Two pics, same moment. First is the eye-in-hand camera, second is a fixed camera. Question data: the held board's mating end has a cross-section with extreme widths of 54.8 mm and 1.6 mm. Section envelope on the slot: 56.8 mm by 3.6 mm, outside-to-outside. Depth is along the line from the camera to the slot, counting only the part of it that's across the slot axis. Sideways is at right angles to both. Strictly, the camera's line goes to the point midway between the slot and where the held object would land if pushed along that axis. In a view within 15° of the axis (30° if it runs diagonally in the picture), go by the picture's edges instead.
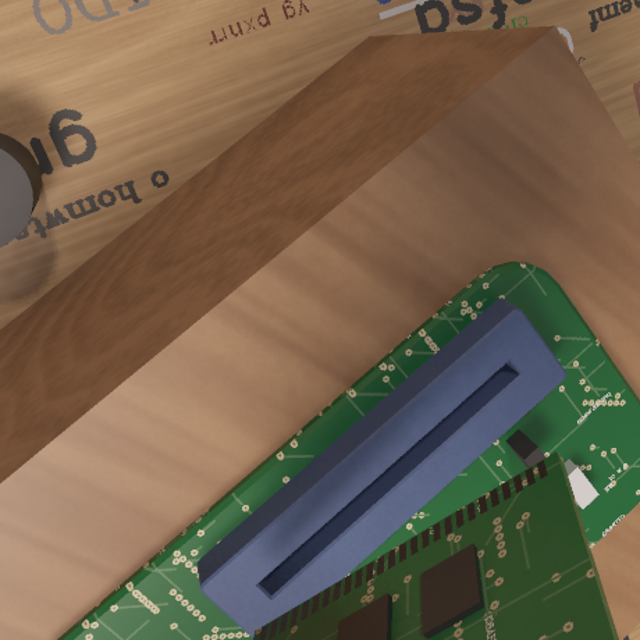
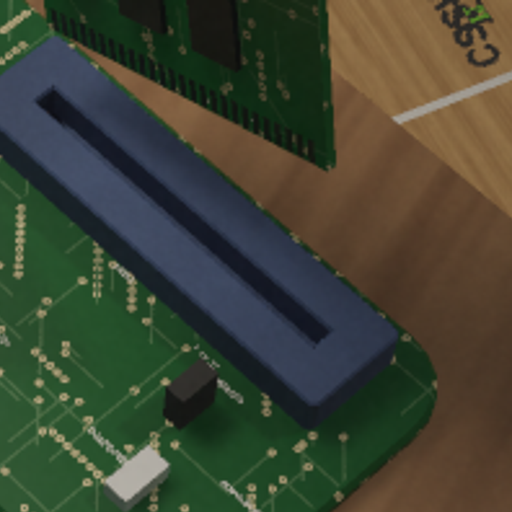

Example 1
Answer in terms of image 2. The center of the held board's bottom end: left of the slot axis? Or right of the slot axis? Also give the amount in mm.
Left, 1.1 mm
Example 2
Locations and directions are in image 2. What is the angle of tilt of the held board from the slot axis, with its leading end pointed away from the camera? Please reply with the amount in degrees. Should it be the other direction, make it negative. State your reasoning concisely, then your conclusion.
If it were straight, the held board would be seen about 38° from end-on
It's seen about 55° from end-on
Its tail end leans 55 - 38 = 17° farther from the camera, so its leading end points closer to the camera
So: -17
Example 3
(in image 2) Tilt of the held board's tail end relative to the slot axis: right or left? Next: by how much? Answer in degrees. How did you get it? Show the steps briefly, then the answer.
Leading end at (185, 94)
10 mm back along its center line: (178, 31)
If it were straight, that would be at (190, 47)
The difference has a component of 13.6 px left
At about 7.52 px/mm, that's 13.6 / 7.52 = 1.8 mm
Its tail end leans asin(1.8 / 10) = 10° that way, so its leading end points right
So: Left, 10°
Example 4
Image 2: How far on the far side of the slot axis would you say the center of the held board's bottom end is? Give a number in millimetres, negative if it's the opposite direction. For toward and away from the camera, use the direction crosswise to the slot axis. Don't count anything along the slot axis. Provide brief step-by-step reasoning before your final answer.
Image 2: leading end at (185, 94), slot at (180, 213)
Image 1: leading end at (402, 547), slot at (393, 476)
Let g be the gap along the axis, d the offset away from image 2's camera, and s the offset to the right in image 2
s ≈ -1.1 mm
In image 2 it looks 15.8 mm out along the axis: 0.57 g + 0.82 d = 15.8
In image 1 it looks 9.0 mm out along the axis: 0.55 g - 0.56 d - 0.62 s = 9.0
Solving: g = 20.3 mm, d = 5.1 mm
So: +5.1
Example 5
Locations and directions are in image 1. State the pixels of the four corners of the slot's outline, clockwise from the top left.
(258, 584), (510, 361), (520, 375), (272, 597)
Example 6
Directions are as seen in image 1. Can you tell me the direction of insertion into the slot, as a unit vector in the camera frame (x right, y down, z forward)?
[-0.32, -0.19, 0.93]
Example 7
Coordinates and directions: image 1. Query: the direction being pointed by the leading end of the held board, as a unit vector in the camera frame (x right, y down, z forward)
[0.00, -0.31, 0.95]
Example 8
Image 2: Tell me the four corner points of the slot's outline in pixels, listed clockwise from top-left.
(36, 100), (53, 87), (331, 330), (313, 345)
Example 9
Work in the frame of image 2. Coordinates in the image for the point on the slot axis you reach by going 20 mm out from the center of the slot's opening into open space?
(189, 127)
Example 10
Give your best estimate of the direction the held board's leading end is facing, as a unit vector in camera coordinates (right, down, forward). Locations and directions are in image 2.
[0.14, 0.65, 0.75]
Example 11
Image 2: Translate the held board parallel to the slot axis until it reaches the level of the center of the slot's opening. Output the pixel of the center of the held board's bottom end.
(176, 183)
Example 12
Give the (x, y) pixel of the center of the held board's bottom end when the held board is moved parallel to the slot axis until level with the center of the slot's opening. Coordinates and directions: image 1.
(364, 481)
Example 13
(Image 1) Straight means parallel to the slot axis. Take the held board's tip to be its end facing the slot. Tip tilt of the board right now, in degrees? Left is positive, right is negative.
-20°
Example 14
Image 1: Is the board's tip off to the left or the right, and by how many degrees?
The right, 20°
